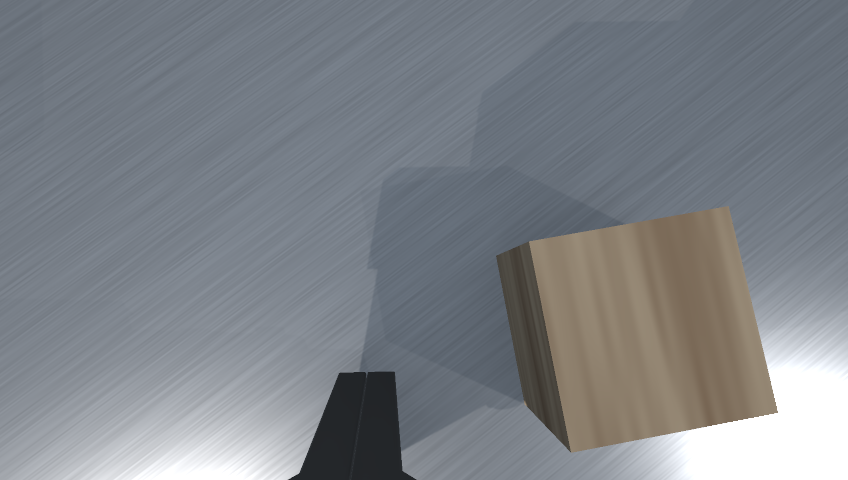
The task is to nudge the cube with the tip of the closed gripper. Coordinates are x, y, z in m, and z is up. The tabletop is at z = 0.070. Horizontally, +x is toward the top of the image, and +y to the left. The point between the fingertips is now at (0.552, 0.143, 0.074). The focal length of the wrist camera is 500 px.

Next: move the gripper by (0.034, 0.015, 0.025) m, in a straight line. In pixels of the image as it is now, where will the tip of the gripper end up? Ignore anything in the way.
(263, 234)

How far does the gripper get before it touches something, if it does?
All the way

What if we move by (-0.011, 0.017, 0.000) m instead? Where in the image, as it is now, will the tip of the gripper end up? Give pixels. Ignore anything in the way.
(284, 472)

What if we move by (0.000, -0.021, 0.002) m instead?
(472, 417)

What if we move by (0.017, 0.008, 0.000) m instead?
(331, 329)
